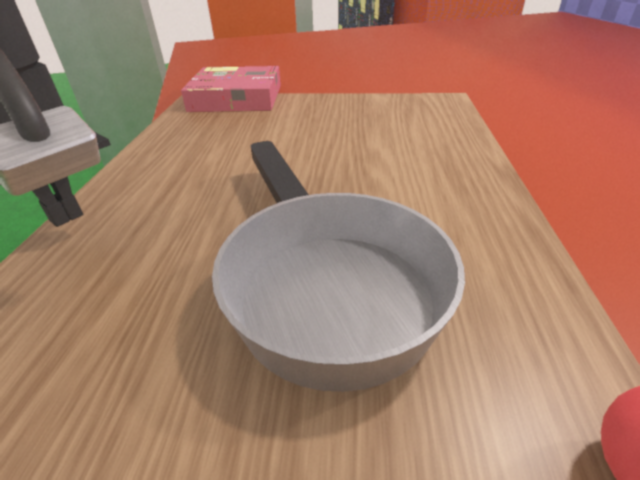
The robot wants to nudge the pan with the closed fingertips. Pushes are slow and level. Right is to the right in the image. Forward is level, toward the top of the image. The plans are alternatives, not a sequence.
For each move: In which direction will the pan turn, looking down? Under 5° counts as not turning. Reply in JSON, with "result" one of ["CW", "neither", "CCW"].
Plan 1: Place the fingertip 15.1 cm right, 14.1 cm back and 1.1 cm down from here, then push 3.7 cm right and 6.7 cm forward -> {"result": "CW"}
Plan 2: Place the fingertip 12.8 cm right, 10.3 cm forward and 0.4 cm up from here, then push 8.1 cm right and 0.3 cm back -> {"result": "CW"}
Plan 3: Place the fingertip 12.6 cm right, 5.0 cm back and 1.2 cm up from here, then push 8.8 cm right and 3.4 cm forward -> {"result": "CW"}
